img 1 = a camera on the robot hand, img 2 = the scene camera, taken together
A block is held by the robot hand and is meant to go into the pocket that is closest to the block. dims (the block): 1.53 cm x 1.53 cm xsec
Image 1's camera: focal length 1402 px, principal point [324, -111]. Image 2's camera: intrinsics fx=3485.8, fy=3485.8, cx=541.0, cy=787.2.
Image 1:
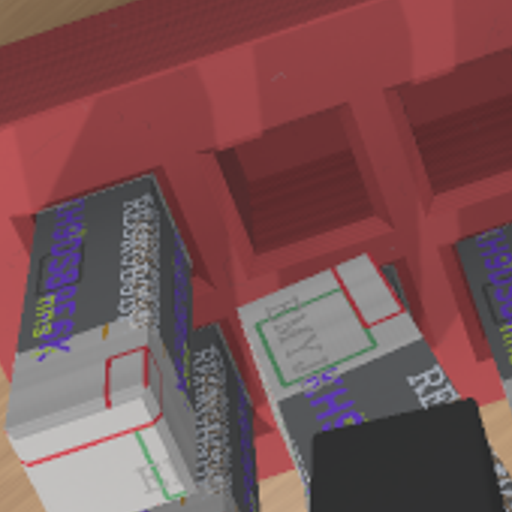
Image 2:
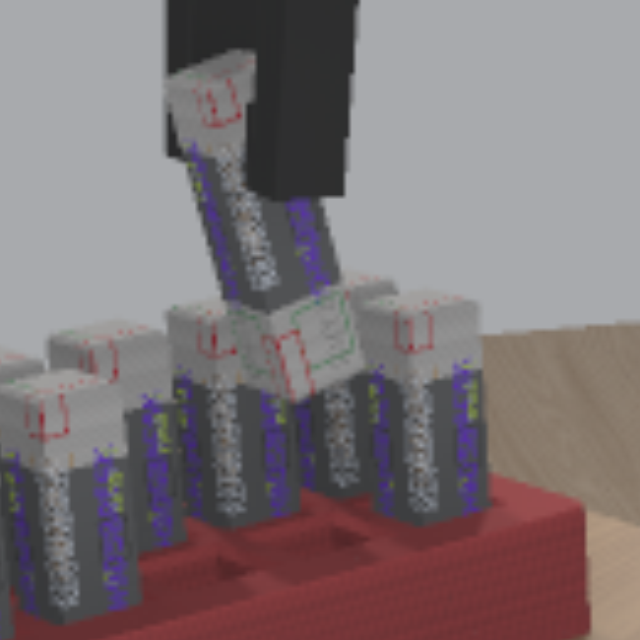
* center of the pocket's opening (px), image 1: [297, 192]
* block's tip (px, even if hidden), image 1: [319, 331]
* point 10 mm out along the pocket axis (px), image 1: [304, 238]
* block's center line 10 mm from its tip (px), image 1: [348, 387]
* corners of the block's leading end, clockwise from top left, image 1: [244, 307], [361, 257], [390, 354], [278, 404]
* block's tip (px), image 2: [307, 381]
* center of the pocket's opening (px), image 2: [319, 534]
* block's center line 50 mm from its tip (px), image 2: [232, 105]
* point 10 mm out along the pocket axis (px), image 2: [314, 479]
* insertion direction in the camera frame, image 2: [0.05, 0.93, 0.36]
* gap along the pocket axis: 27.6 mm
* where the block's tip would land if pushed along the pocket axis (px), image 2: [319, 534]
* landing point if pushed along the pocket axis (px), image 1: [297, 192]
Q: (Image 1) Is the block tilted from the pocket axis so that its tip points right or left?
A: left
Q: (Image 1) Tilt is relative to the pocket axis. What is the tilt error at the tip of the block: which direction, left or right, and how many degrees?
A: Left, 11.4°
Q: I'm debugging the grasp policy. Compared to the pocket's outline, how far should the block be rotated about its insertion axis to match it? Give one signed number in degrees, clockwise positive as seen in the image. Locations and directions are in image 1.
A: -3.0°
